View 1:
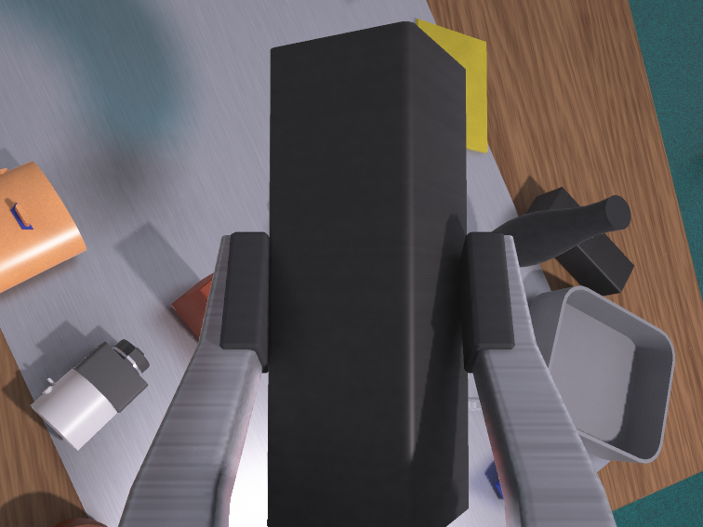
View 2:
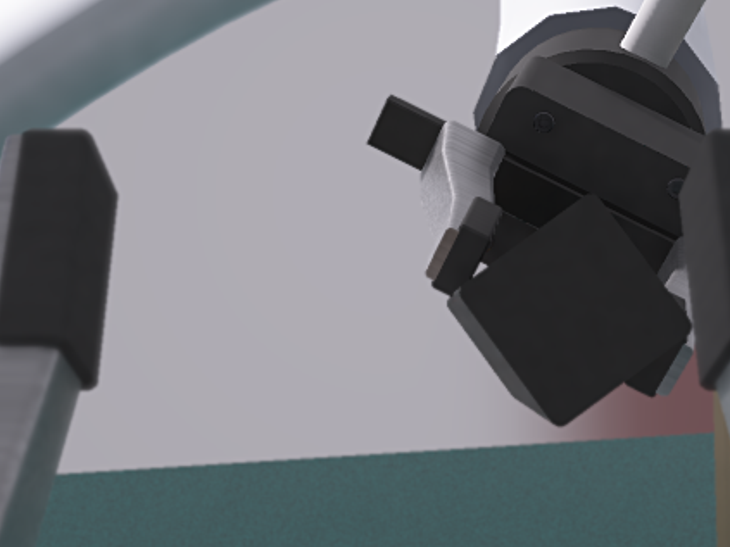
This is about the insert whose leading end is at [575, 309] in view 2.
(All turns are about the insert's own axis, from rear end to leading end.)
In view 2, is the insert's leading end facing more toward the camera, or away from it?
Toward
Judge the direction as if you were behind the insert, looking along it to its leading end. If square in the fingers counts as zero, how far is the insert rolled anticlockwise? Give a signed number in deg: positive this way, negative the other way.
27
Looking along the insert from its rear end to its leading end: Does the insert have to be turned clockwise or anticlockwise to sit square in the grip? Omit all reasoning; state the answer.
Clockwise
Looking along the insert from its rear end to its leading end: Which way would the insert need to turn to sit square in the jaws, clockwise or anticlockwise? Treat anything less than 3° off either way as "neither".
Clockwise
